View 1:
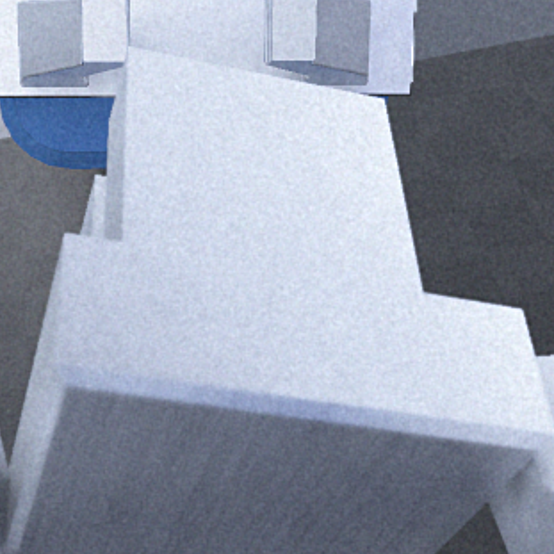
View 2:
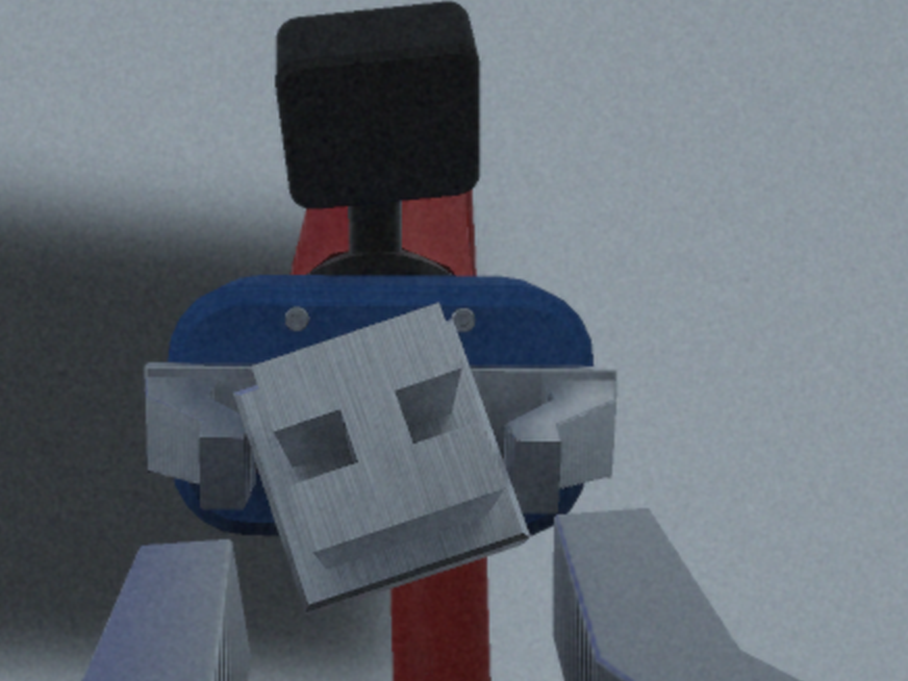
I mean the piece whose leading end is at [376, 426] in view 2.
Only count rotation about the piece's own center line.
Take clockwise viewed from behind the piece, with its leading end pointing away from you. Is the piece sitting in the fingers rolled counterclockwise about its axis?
No

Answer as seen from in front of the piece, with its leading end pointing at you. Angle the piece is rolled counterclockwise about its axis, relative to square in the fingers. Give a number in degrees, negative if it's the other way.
+19.4

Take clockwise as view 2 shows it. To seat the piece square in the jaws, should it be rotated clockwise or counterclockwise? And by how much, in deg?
Clockwise, 19.4°

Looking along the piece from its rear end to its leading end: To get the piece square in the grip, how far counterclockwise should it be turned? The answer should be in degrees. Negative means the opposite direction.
+19.4
